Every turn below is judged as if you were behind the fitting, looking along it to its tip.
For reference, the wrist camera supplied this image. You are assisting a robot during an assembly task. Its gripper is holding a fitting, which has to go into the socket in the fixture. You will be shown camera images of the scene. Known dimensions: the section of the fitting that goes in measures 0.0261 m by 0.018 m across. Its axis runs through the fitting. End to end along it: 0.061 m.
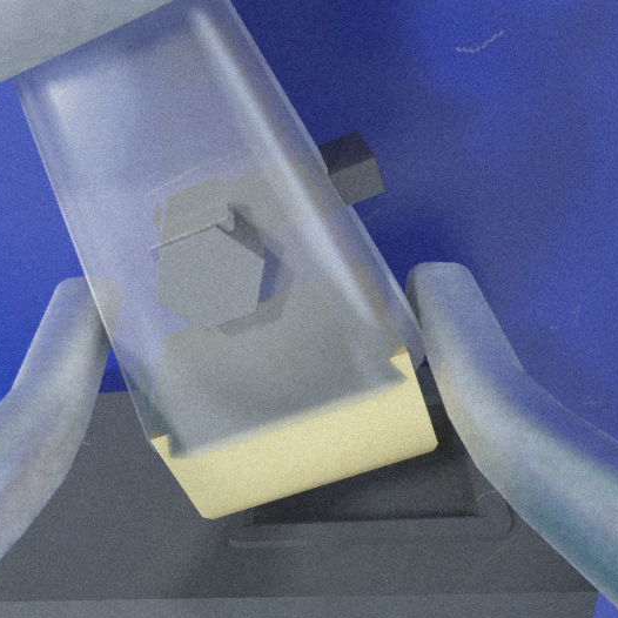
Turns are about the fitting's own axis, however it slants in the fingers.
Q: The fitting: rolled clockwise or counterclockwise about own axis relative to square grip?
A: Counterclockwise
